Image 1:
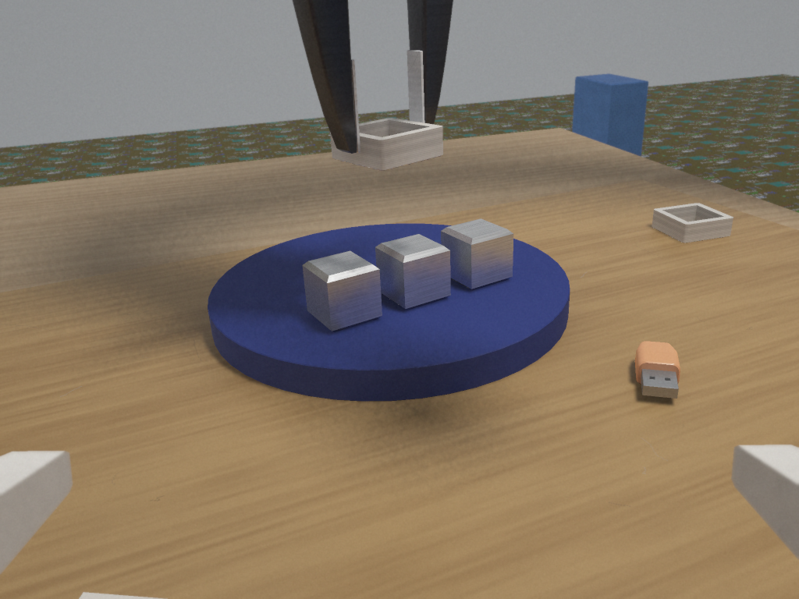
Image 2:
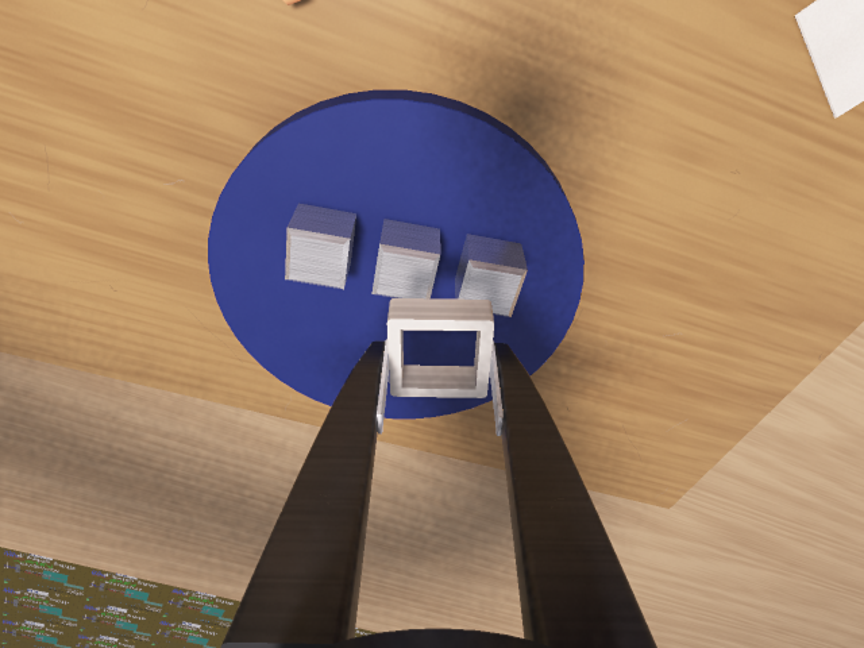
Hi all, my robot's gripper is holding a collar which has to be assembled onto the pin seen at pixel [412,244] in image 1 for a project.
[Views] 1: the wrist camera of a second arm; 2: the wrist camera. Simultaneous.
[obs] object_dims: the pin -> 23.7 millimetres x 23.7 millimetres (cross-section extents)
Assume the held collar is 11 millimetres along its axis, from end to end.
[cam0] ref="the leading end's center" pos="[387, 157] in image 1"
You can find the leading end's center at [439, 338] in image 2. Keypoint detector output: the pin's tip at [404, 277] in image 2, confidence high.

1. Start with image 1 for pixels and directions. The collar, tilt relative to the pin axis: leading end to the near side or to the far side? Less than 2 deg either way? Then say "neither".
neither
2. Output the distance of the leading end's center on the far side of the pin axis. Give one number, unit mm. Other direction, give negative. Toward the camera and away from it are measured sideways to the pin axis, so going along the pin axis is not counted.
-10.9
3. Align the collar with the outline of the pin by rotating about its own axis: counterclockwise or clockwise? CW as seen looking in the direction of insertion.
clockwise
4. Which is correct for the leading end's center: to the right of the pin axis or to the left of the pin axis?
left
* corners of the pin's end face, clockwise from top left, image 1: [381, 243], [418, 233], [443, 245], [404, 256]
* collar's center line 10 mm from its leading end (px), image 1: [386, 131]
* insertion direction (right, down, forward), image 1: [0.04, 0.91, 0.42]
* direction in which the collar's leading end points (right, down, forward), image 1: [0.04, 0.91, 0.42]
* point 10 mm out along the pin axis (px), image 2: [403, 291]
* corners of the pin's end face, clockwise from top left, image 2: [383, 251], [434, 260], [424, 301], [376, 293]
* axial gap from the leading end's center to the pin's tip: 41.1 mm
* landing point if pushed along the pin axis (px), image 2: [439, 272]
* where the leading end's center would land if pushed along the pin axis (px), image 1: [392, 254]
